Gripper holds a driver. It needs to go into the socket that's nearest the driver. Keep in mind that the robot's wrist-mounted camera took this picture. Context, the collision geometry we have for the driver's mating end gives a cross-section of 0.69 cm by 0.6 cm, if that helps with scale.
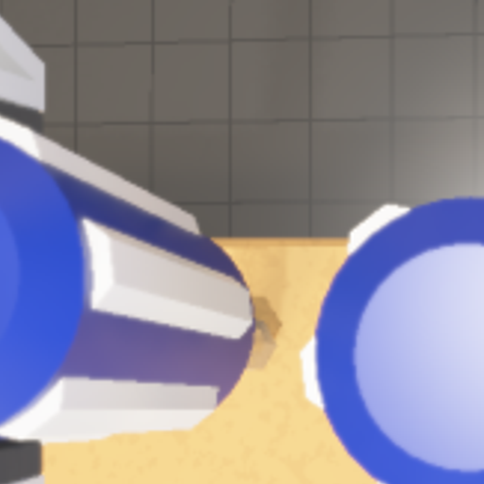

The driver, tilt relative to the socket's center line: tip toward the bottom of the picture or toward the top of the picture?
Down
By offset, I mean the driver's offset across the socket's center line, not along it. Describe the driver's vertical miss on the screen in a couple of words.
Too far down
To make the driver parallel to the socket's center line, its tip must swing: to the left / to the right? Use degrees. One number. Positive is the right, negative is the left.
0
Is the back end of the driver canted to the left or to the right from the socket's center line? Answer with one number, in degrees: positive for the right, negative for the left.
0
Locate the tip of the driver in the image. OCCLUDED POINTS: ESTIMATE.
(250, 345)
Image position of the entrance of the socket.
(248, 324)
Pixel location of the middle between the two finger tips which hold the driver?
(18, 293)
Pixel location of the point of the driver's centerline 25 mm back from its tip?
(205, 336)
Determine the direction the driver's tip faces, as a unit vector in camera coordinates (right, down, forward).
[0.19, 0.07, 0.98]
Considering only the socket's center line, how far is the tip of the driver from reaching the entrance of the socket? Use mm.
Unclear when looking along the axis: probably 0 to 14 mm. A look from the side would settle it.
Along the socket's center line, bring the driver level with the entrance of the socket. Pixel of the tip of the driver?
(250, 345)
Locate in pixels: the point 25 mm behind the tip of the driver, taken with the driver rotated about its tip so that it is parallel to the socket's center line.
(204, 353)
